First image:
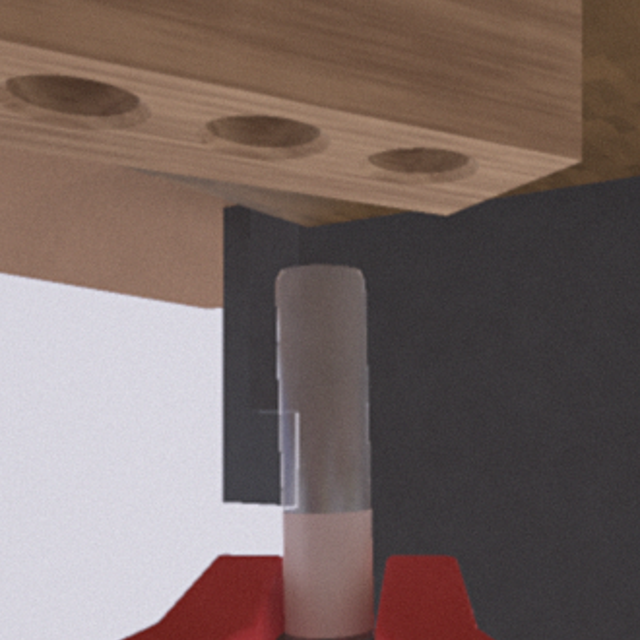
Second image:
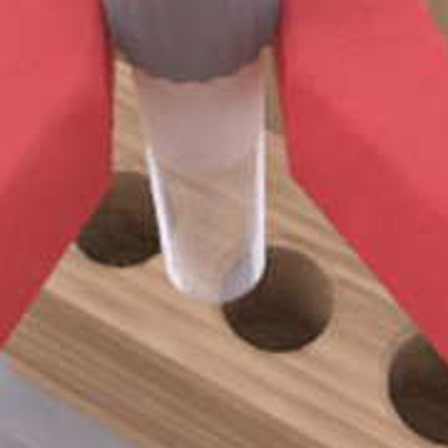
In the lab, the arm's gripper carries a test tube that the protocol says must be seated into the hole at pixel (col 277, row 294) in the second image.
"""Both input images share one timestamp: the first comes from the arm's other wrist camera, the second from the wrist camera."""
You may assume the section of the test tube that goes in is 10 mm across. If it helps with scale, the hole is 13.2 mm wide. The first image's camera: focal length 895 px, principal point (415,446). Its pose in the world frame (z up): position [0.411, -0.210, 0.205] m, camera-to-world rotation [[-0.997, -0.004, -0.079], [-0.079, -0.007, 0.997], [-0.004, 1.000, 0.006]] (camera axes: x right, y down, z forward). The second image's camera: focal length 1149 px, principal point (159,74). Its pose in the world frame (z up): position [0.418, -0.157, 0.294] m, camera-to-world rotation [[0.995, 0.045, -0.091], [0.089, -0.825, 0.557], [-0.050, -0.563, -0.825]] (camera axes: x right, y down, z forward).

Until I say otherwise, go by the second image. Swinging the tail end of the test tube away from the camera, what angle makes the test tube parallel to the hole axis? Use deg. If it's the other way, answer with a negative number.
0
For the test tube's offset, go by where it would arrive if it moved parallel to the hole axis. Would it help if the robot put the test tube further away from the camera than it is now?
Yes
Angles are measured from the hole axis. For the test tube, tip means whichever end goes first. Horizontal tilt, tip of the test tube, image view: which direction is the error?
Right
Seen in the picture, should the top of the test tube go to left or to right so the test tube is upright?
right
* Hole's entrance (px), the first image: (264,139)
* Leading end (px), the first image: (320,272)
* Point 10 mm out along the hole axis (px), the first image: (263,224)
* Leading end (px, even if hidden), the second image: (215,260)
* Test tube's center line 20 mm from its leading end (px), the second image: (206,161)
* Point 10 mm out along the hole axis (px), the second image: (280,256)
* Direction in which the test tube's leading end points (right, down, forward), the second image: [0.08, 0.57, 0.82]
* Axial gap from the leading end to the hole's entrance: 16.2 mm
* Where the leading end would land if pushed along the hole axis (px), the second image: (216,322)
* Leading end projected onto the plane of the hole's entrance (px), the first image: (321,129)
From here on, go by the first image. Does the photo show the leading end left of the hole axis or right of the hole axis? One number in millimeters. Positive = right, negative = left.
6.5
